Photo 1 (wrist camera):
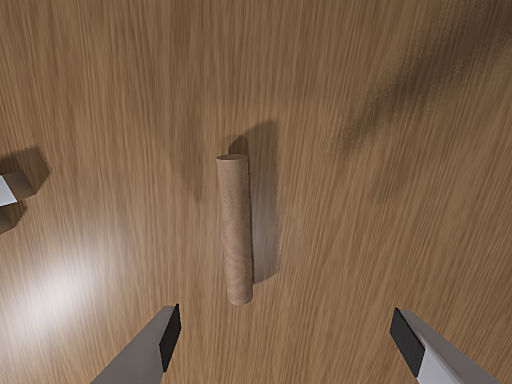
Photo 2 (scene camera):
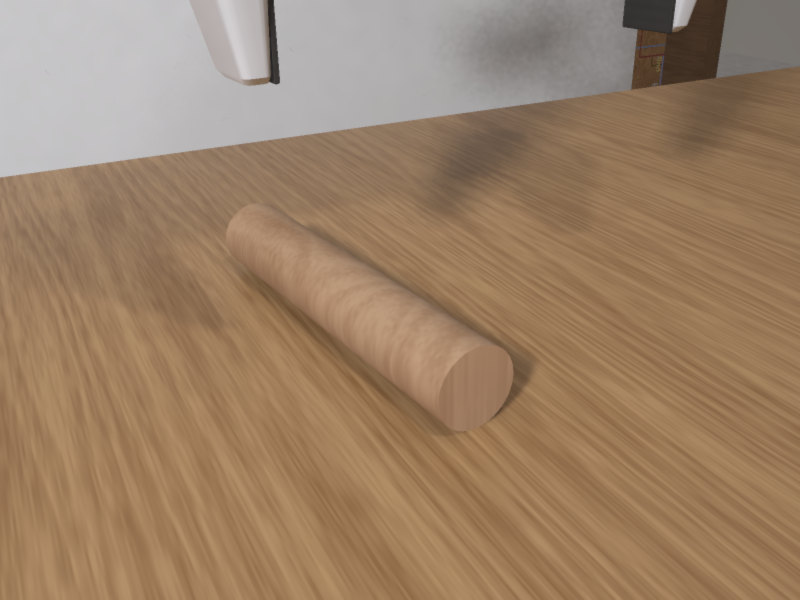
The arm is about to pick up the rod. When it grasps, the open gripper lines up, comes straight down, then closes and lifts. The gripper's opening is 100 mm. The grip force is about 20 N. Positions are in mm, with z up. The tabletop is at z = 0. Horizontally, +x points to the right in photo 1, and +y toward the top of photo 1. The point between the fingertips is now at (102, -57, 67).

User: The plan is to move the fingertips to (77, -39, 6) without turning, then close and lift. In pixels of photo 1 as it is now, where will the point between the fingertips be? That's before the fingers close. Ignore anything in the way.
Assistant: (241, 225)

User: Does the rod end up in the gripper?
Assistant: Yes

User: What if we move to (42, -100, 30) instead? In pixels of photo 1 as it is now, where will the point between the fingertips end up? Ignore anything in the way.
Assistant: (187, 323)
